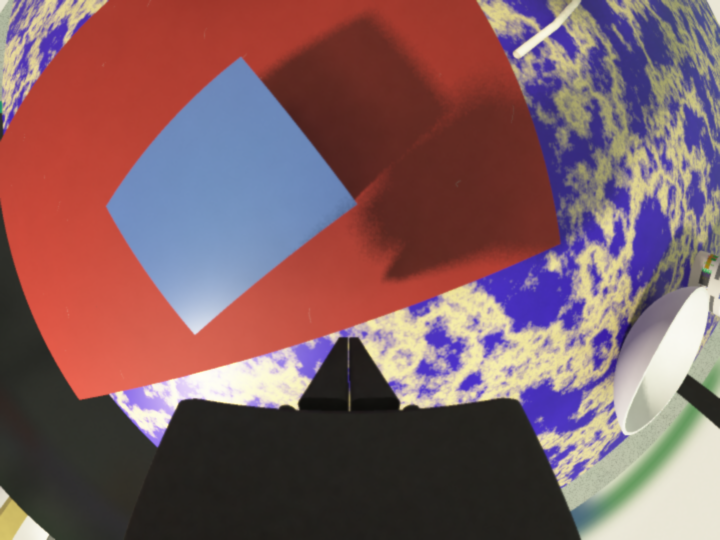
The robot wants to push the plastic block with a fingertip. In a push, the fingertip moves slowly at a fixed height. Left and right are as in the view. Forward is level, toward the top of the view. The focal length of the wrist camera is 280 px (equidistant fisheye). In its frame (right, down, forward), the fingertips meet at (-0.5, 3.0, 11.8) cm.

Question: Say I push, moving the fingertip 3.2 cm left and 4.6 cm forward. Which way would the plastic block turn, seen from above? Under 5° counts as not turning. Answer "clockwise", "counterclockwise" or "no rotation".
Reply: no rotation

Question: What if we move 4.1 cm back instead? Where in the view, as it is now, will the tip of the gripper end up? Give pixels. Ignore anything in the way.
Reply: (350, 408)

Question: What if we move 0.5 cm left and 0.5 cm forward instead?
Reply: (336, 330)
